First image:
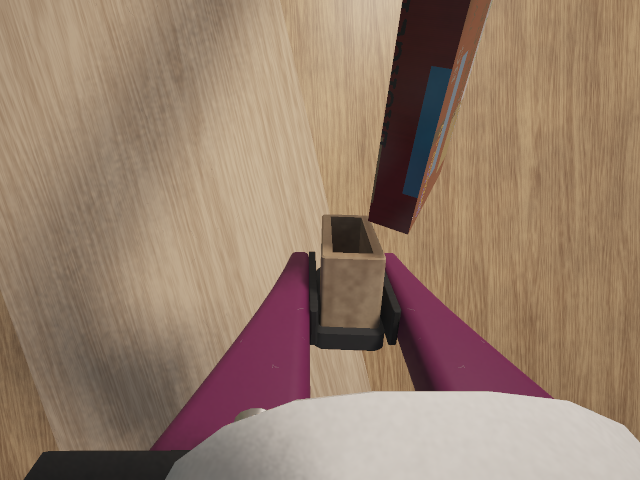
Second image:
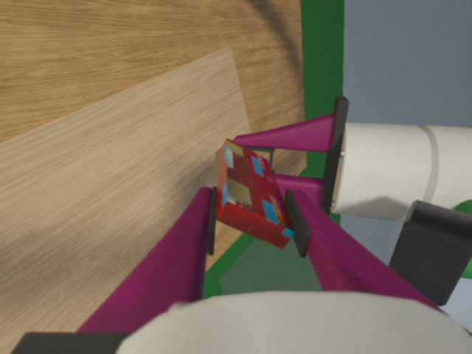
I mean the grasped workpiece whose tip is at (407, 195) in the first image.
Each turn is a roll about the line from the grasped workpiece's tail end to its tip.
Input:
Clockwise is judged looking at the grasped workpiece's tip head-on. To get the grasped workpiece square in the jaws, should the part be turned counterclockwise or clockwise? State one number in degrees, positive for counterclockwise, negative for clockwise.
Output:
-27
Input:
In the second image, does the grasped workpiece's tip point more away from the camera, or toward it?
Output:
away
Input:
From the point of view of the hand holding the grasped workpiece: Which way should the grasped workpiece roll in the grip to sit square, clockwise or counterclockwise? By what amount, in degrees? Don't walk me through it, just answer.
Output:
counterclockwise, 27°
